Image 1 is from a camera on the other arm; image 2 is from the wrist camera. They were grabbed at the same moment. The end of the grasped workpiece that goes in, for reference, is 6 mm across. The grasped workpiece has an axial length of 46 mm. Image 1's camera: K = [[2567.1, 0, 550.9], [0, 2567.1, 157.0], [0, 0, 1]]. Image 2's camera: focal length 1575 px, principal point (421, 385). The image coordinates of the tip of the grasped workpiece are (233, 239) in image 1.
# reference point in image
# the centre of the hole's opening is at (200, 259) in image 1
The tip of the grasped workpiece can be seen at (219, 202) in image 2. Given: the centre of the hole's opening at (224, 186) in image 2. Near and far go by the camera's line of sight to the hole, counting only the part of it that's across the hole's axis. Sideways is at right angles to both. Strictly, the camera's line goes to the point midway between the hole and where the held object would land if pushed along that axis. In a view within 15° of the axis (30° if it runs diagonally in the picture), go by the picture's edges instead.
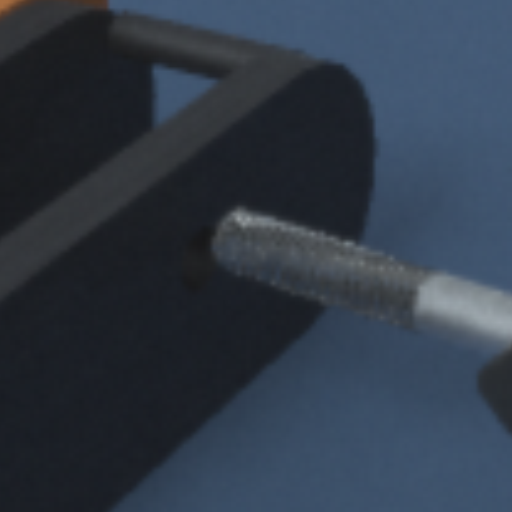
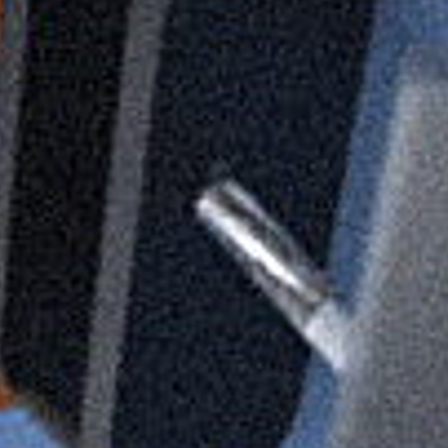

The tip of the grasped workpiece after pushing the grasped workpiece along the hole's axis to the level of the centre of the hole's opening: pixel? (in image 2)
(201, 188)

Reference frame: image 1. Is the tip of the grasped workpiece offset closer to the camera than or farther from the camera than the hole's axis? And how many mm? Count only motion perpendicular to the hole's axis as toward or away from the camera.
closer, 1.7 mm

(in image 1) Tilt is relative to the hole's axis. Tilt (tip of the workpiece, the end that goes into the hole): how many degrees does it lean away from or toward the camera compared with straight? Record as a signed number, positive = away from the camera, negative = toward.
8°

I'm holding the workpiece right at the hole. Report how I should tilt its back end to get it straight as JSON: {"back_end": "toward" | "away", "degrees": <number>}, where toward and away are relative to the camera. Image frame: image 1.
{"back_end": "away", "degrees": 8}

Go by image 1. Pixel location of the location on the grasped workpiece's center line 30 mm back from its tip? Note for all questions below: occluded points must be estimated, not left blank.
(494, 323)

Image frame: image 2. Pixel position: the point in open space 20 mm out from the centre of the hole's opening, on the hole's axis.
(328, 260)

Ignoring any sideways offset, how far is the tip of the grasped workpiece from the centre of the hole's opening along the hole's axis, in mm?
3.7 mm

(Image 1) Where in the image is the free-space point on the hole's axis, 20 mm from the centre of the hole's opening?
(384, 309)

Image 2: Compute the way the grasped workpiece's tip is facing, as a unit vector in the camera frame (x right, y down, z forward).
[-0.57, -0.60, 0.56]

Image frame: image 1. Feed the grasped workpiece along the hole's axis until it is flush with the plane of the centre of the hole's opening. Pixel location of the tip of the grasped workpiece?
(199, 229)

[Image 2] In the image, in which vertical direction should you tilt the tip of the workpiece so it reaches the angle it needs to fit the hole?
Down

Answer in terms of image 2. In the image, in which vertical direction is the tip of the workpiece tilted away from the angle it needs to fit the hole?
Up
